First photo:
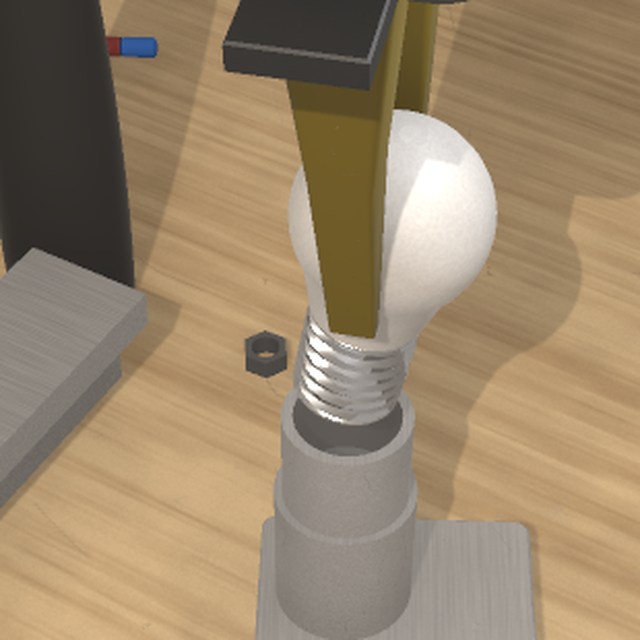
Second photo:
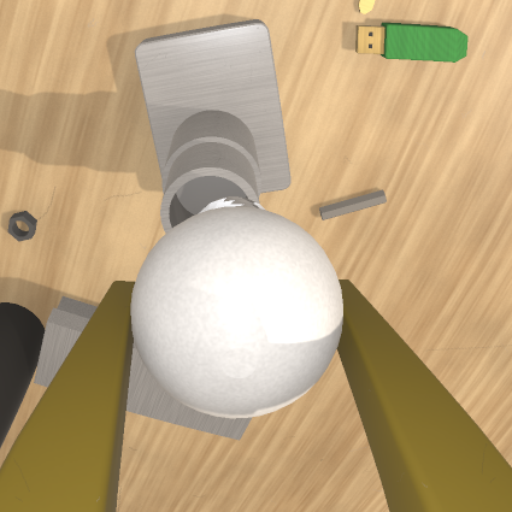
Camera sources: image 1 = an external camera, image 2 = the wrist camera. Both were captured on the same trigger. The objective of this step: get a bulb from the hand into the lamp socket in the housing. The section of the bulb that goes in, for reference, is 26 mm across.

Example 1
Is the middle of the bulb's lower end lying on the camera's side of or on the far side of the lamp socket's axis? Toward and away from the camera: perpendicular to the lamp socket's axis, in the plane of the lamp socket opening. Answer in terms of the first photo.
camera's side
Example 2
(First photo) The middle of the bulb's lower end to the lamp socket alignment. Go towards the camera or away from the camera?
away
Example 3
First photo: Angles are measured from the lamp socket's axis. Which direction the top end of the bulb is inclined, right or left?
It is inclined to the right.
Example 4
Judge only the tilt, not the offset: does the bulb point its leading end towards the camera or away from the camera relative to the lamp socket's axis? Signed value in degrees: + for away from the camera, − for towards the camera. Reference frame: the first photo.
+1
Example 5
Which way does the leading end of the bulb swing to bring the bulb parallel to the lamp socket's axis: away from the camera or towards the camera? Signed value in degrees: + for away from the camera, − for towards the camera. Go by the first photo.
-1
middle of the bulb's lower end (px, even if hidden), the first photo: (345, 386)
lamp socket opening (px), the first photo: (347, 415)
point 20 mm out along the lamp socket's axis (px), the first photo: (349, 356)
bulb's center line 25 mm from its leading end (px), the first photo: (366, 311)
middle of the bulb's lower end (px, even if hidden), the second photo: (233, 237)
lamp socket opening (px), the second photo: (210, 214)
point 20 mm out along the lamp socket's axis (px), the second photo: (209, 242)
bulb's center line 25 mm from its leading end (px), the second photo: (234, 265)
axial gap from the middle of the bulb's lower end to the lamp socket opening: 17.4 mm
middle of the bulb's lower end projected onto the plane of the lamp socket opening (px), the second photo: (232, 213)
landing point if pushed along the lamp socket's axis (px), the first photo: (344, 436)
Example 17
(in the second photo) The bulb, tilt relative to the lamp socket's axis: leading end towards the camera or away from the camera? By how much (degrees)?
10° away
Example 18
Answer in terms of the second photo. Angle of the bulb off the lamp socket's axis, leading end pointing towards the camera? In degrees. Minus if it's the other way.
-10
